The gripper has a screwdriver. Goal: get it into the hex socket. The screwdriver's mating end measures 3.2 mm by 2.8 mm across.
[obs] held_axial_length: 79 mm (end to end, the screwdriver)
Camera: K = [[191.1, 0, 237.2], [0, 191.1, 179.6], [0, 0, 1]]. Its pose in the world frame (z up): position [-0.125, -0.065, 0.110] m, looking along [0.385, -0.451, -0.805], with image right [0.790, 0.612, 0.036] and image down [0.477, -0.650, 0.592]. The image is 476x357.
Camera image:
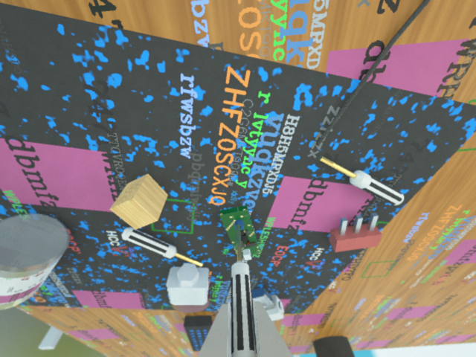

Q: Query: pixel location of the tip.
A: (238, 225)

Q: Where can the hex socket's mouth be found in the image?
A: (239, 227)

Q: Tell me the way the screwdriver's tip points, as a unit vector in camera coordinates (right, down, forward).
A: [-0.04, -0.59, 0.81]

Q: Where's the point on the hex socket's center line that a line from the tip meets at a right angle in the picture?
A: (239, 229)

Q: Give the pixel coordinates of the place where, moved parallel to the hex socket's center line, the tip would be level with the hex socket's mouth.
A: (238, 222)

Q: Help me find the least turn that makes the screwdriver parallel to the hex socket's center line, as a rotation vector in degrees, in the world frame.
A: [0, 0, 0]

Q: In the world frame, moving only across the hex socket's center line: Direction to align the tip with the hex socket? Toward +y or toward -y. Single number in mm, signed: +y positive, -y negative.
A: -4

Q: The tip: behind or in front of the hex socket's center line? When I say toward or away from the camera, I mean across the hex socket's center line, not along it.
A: In front

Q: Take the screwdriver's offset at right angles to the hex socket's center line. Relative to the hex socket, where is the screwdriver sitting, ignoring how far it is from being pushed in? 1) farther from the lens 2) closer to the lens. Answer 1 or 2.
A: 2

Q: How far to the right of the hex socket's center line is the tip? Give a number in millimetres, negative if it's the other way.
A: -1

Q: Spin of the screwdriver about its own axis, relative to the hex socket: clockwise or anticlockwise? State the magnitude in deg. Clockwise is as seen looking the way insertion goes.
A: Can't tell exactly from this view: probably between 41 deg clockwise and 47 deg anticlockwise. A closer look or another angle would help.
